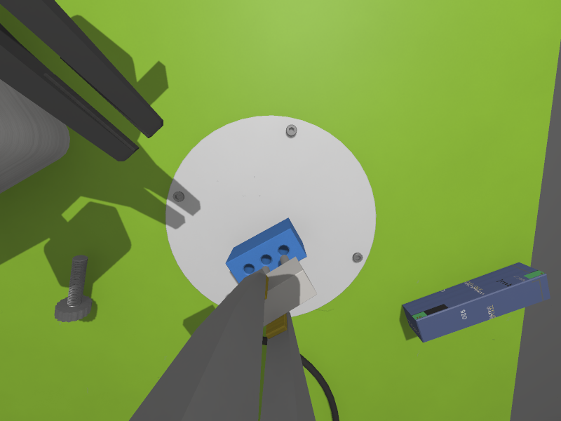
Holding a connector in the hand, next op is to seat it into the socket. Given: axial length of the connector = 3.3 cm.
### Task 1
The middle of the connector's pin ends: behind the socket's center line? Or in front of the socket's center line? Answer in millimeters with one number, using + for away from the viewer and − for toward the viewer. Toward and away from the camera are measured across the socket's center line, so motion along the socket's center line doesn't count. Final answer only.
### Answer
0.9

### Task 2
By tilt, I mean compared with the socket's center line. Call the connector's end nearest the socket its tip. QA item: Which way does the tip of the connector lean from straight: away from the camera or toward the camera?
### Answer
The tip leans 3° away from the camera.

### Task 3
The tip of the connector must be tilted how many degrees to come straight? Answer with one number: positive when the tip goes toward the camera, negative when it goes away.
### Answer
+3°

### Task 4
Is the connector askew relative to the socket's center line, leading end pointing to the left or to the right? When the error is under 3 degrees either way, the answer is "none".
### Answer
Left
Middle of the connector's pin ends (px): (265, 269)
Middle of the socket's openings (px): (266, 260)
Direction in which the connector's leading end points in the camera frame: [-0.15, -0.19, 0.97]
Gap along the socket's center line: 10.2 mm
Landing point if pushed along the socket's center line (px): (266, 261)
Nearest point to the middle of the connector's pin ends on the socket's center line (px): (265, 268)
